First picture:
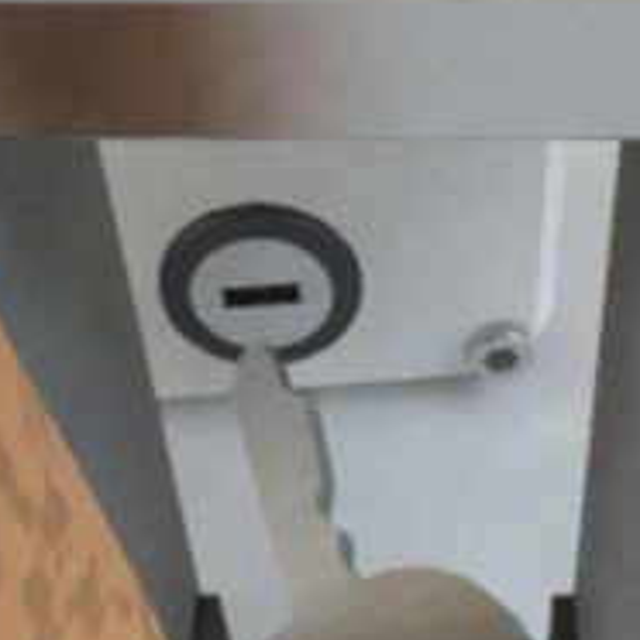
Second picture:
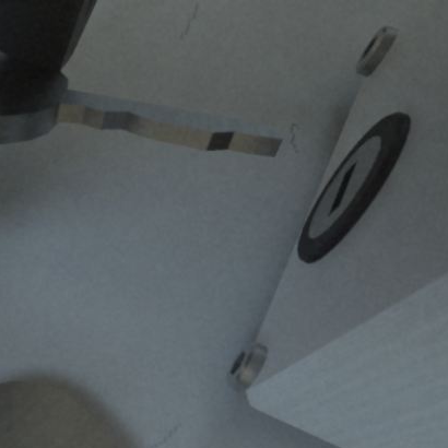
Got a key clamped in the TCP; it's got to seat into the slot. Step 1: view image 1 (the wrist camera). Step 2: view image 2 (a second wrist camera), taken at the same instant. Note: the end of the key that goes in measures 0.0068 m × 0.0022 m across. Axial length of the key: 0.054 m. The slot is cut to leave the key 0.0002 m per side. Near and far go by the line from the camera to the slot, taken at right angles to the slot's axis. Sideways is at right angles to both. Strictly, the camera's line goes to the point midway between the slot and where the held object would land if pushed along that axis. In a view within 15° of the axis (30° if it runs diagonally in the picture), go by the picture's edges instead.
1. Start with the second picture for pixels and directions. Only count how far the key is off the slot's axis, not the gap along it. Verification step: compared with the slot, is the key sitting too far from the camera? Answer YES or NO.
NO
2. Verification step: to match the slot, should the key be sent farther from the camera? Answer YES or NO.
YES
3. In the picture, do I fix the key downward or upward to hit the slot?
Fix it downward in the picture.
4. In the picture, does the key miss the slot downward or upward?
It misses upward in the picture.
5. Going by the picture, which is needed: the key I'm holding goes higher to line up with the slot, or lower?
lower
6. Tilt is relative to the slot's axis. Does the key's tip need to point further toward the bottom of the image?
Yes
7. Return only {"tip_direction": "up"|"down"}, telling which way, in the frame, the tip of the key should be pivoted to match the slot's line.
{"tip_direction": "down"}
